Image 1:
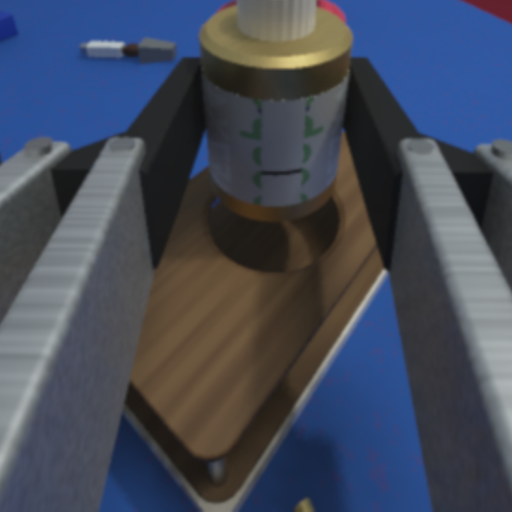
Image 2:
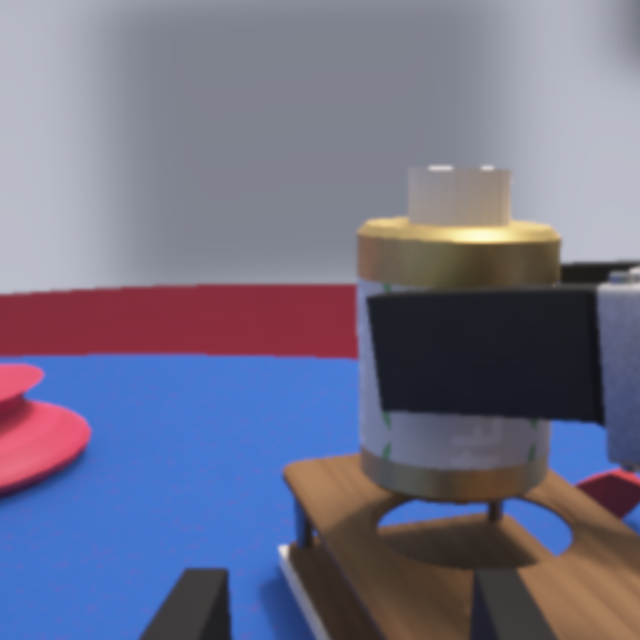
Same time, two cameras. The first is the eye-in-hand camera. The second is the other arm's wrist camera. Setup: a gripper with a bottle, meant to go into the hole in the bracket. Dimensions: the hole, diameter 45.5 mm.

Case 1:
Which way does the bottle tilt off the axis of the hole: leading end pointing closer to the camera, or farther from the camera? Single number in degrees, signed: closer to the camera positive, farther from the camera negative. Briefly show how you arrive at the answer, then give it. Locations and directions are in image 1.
Leading end at [273, 176]
50 mm back along its center line: [275, 46]
If it were straight, that would be at [272, 46]
The difference has a component of 0.0 px closer to the camera
At about 1.52 px/mm, that's 0.0 / 1.52 = 0.0 mm
Its rear end leans asin(0.0 / 50) = 0° that way
=> 0
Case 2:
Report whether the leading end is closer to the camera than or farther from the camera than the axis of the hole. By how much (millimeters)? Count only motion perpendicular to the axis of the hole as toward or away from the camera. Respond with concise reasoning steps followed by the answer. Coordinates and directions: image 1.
Image 1: leading end at [273, 176], hole at [273, 211]
Image 2: leading end at [453, 473], hole at [475, 521]
Let g be the gap along the axis, d the offset away from image 1's camera, and s the offset to the right in image 1
s ≈ -0.2 mm
In image 1 it looks 11.7 mm out along the axis: 0.67 g + 0.74 d = 11.7
In image 2 it looks -5.3 mm across the axis (right is positive): -0.89 d + 0.45 s = -5.3
Solving: g = 11.0 mm, d = 5.9 mm
=> 5.9 mm farther
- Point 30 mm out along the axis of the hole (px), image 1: [273, 143]
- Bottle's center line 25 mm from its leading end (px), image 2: [456, 366]
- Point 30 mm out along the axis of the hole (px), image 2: [479, 396]
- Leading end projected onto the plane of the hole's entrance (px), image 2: [452, 516]
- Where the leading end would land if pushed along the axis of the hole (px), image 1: [273, 199]
